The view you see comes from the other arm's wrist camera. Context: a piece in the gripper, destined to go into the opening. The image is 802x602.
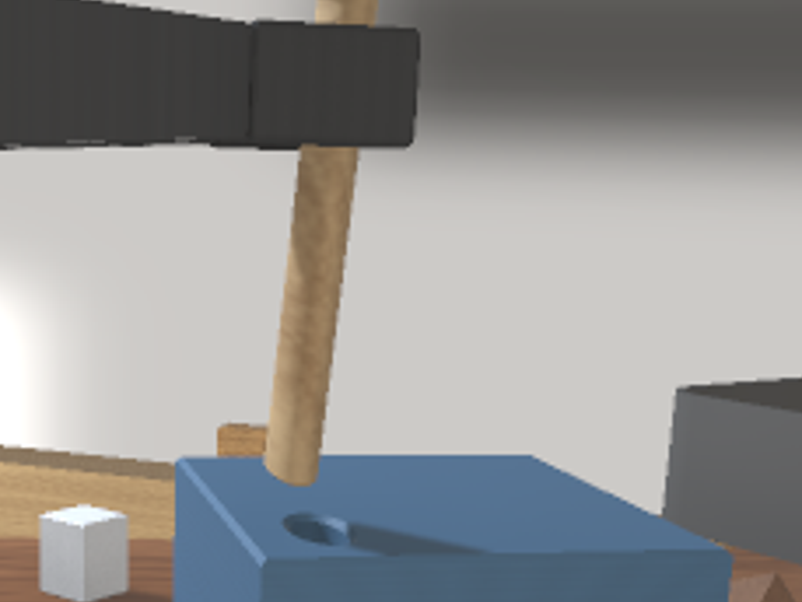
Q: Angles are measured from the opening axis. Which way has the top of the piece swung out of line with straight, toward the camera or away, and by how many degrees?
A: Toward the camera, 5°
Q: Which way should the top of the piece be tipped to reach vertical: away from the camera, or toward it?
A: away
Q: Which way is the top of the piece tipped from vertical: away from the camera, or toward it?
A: toward
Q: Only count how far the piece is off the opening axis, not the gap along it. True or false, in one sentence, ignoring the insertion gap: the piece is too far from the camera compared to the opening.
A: True, it is too far from the camera.
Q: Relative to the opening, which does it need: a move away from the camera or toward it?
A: toward
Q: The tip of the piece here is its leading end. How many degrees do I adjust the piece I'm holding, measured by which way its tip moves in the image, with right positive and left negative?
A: 4°
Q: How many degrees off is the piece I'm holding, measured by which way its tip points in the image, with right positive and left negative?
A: -4°
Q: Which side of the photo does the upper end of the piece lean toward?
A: The right.
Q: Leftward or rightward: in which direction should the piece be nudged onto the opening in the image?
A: Rightward
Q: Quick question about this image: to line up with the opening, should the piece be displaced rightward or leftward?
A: It should be displaced rightward.
